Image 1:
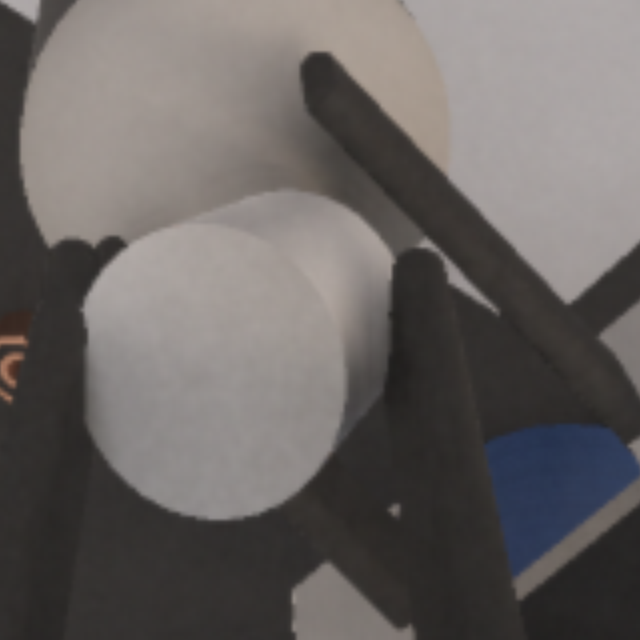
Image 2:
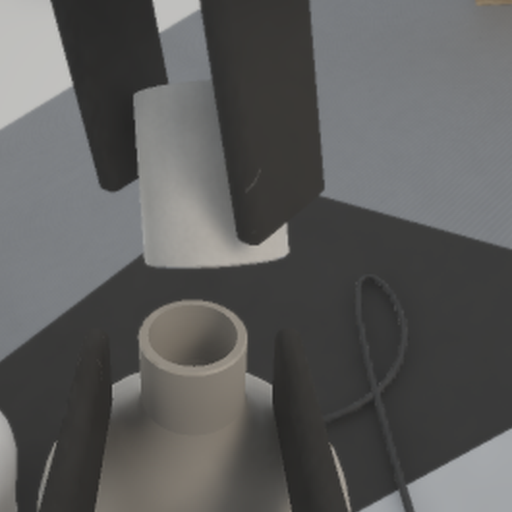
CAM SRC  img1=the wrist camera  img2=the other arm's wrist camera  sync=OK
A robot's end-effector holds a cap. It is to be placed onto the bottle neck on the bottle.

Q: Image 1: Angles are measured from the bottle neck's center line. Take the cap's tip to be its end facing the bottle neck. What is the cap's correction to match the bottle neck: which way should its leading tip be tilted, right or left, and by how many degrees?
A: Left, 18 degrees

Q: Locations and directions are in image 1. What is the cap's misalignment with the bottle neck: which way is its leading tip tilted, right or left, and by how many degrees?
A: Right, 18 degrees

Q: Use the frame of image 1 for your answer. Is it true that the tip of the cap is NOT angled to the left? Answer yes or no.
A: yes

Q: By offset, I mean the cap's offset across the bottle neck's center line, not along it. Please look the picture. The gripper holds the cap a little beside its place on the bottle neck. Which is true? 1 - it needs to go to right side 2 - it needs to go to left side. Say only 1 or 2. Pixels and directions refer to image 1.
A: 2

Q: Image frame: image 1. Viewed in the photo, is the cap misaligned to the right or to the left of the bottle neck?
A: Right

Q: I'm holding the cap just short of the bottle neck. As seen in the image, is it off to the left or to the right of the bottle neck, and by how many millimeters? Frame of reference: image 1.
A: To the right, 1.4 mm

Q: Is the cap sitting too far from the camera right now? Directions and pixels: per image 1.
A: No

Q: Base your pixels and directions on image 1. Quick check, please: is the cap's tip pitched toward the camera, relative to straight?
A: No
